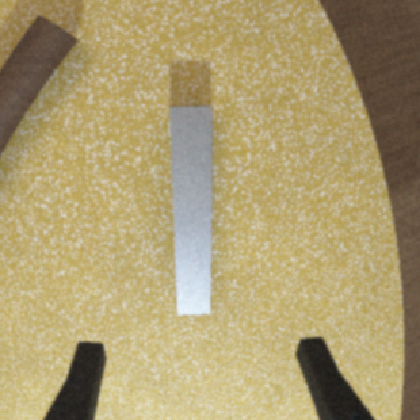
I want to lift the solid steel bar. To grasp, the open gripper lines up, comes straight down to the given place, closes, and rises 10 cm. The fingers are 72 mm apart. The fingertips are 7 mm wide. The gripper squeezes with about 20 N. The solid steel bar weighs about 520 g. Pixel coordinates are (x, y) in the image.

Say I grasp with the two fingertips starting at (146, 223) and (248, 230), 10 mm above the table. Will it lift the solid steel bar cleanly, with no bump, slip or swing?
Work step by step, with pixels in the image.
Way in: clear.
The fingers overlap it by 8 mm from their tips.
Width at the pads: 25 mm
Once gripped, the pads press on it about 5° from head-on.
Weight: about 520 g
Center of mass: (192, 219), 5 mm horizontally from the middle of where it's gripped
The pads can hold that.
Answer: Yes.
